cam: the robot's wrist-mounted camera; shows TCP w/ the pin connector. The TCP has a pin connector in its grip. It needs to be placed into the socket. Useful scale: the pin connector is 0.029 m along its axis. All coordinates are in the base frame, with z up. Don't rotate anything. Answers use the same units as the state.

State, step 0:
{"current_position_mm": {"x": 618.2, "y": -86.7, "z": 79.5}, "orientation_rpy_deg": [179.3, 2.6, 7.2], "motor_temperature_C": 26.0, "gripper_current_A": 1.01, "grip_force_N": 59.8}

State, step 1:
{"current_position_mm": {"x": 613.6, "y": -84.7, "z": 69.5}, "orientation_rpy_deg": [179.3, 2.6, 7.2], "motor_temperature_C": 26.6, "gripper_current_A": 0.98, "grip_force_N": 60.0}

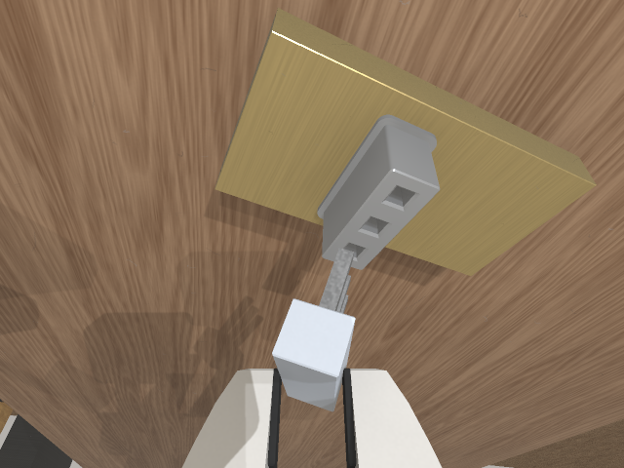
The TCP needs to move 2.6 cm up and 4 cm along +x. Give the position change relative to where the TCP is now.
{"x": 40.0, "y": 0.0, "z": 26.0}
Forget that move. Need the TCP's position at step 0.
{"x": 618.2, "y": -86.7, "z": 79.5}
